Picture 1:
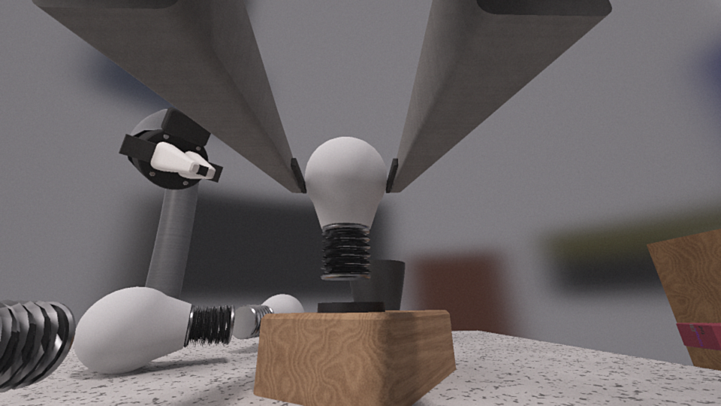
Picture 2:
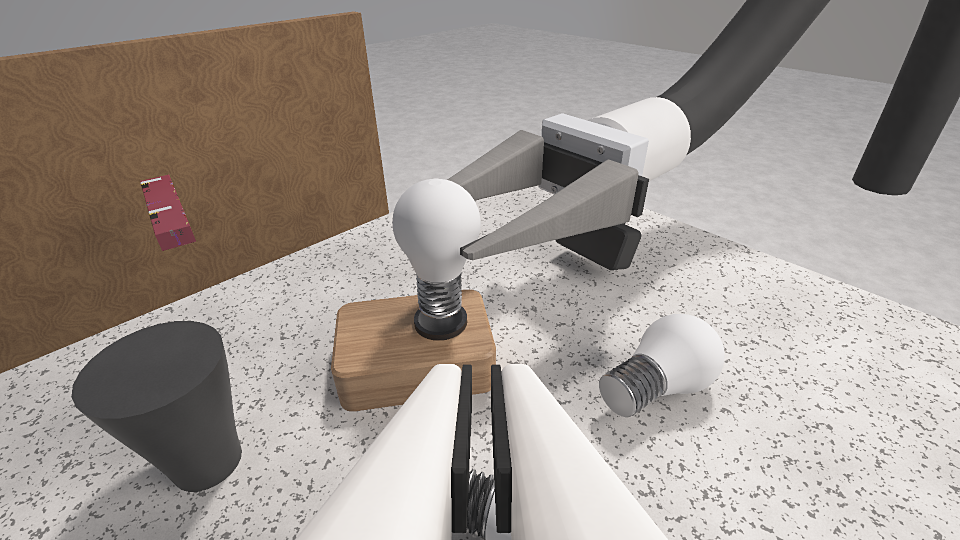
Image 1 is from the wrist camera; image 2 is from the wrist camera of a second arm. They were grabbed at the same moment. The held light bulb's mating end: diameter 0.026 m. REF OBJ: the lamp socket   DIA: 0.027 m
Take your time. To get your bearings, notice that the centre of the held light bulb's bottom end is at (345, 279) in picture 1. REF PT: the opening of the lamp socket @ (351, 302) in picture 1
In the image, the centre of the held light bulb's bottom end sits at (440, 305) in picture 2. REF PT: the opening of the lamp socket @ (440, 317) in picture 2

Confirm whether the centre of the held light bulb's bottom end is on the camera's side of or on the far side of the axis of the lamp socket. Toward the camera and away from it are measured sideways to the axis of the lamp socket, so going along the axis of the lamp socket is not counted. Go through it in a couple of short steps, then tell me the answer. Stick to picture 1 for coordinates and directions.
Picture 1: bottom at (345, 279), lamp socket at (351, 302)
Picture 2: bottom at (440, 305), lamp socket at (440, 317)
Let g be the gap along the axis, d the offset away from picture 1's camera, and s the offset to the right in picture 1
s ≈ -2.7 mm
In picture 1 it looks 11.2 mm out along the axis: 1.0 g - 0.02 d = 11.2
In picture 2 it looks 0.3 mm across the axis (right is positive): -0.81 d - 0.58 s = 0.3
Solving: g = 11.2 mm, d = 1.6 mm
Answer: Far side

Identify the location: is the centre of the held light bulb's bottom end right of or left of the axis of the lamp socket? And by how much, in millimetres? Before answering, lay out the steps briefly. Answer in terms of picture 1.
Bottom at (345, 279), lamp socket at (351, 302)
Gap along the axis ≈ 11.2 mm
Pushed straight in, it lands at (345, 302)
Its miss has a component of 5.7 px left
Scale that way ≈ 2.06 px/mm
Offset = 5.7 / 2.06 = 2.8 mm
Answer: Left, 2.8 mm

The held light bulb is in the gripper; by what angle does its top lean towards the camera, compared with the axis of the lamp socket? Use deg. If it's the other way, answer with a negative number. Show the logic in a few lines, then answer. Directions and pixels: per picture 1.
Bottom at (345, 279)
50 mm back along its center line: (346, 186)
If it were straight, that would be at (346, 188)
The difference has a component of 1.4 px towards the camera
At about 0.73 px/mm, that's 1.4 / 0.73 = 1.9 mm
Its top leans asin(1.9 / 50) = 2° that way, so its bottom points away from the camera
Answer: 2

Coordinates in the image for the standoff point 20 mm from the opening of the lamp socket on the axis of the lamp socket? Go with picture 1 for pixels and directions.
(351, 260)

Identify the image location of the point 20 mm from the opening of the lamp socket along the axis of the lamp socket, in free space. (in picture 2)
(438, 290)

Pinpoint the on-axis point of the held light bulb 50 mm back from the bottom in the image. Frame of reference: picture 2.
(437, 231)

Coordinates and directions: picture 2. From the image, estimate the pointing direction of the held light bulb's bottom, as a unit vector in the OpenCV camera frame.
[-0.02, 0.83, 0.56]

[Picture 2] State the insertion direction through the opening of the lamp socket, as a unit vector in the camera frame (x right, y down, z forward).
[0.01, 0.81, 0.58]

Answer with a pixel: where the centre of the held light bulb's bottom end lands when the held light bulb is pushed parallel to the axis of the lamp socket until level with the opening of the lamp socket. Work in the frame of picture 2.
(441, 320)

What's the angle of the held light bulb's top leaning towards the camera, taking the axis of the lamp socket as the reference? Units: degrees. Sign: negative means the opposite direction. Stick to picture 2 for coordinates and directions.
-1

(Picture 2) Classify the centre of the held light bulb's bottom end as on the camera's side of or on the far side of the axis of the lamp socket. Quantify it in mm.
Camera's side, 3.1 mm

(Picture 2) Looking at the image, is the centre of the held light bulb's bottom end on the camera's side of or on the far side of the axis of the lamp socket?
Camera's side

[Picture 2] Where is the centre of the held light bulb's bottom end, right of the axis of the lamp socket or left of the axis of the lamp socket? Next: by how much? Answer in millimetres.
Right, 0.3 mm
